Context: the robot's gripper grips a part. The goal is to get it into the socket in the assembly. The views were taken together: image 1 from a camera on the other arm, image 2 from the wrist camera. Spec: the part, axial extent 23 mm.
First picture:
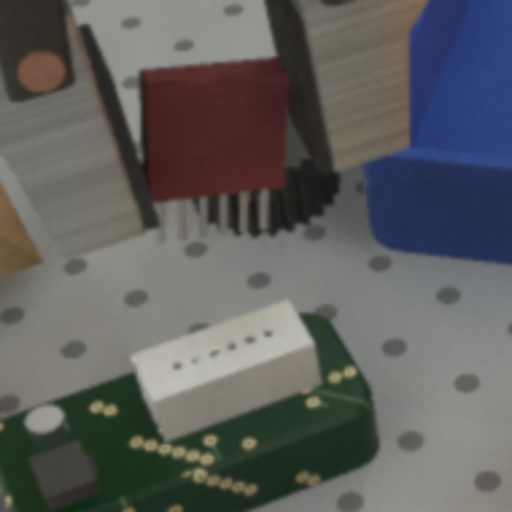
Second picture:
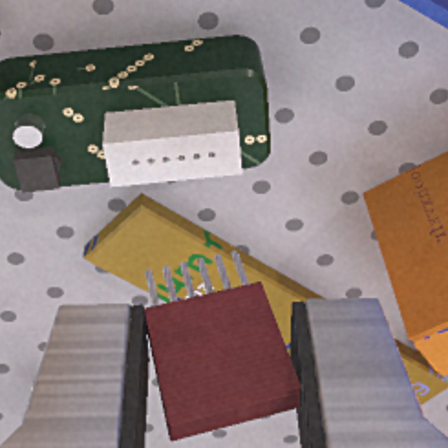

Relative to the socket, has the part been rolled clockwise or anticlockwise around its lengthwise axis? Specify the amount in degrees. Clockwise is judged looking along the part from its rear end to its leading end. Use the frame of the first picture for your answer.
3° clockwise
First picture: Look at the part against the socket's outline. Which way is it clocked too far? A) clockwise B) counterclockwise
A
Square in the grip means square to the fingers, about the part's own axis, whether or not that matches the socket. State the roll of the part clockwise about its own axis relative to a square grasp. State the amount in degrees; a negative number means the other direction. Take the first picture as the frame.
0
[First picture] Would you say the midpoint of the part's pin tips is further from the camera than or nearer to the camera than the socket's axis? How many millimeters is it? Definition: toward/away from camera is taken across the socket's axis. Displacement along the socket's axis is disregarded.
0.8 mm nearer
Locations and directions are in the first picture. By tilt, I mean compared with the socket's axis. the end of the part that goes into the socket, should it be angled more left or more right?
right
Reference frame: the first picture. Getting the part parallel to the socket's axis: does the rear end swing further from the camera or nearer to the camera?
nearer
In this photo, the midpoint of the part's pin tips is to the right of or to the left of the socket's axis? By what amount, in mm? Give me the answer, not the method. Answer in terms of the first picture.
2.3 mm right
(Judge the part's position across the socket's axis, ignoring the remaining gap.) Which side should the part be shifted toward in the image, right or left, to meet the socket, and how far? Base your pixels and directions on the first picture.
Left, 2.3 mm
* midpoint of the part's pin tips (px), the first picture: [213, 234]
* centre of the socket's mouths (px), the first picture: [222, 349]
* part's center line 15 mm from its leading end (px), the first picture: [214, 129]
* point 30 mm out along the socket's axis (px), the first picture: [177, 168]
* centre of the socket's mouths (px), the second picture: [173, 159]
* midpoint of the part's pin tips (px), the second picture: [191, 262]
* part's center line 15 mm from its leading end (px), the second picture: [219, 356]
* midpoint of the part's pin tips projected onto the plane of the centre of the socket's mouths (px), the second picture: [187, 163]
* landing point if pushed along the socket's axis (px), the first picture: [240, 349]
